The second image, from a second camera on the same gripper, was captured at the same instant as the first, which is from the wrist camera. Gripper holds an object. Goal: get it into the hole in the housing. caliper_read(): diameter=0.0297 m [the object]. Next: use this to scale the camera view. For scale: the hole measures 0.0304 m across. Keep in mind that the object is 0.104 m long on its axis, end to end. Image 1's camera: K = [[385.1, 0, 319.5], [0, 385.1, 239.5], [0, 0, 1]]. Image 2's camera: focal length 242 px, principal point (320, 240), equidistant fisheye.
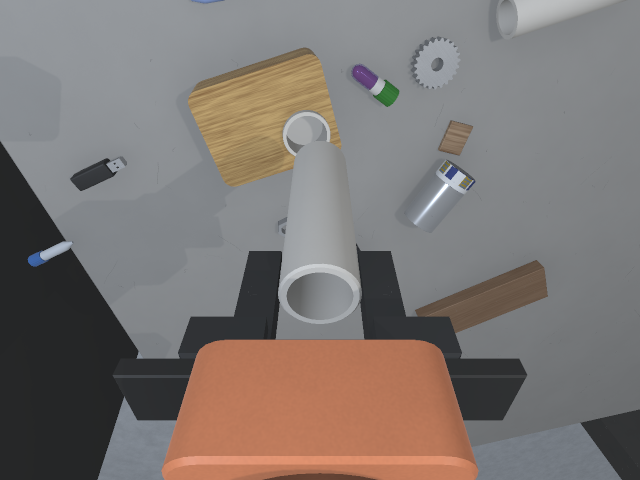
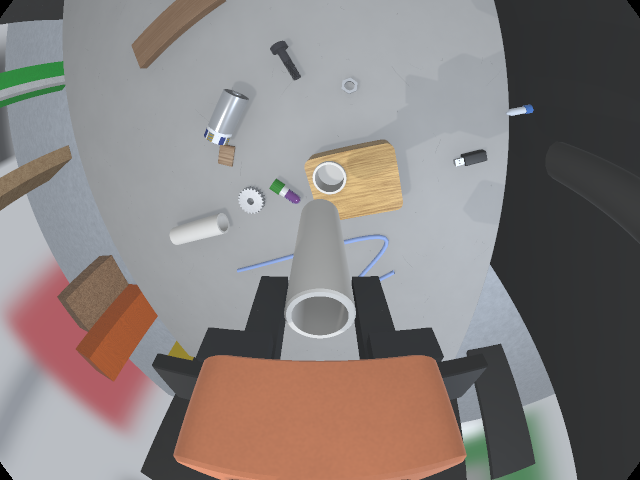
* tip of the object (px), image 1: (320, 165)
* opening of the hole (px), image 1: (307, 136)
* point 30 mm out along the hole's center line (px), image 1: (311, 151)
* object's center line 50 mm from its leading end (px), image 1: (320, 213)
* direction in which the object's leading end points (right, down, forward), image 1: [0.00, -0.60, 0.80]
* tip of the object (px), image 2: (319, 217)
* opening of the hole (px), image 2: (329, 178)
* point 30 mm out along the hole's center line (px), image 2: (326, 187)
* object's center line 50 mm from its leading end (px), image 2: (319, 249)
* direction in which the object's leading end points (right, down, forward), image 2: [0.00, -0.47, 0.88]
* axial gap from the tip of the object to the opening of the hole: 75 mm
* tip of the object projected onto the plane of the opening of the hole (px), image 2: (329, 186)
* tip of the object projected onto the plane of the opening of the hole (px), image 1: (306, 125)
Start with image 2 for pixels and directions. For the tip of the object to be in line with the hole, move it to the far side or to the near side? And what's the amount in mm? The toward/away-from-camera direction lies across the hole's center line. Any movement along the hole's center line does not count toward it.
near side, 8 mm
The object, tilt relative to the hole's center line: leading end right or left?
left
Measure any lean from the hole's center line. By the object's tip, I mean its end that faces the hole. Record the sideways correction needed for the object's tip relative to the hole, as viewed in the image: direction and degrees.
Right, 6°
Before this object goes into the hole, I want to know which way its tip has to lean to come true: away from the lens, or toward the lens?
Toward the lens
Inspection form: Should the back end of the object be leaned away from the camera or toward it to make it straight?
The back end should be leaned 5° away from the camera.
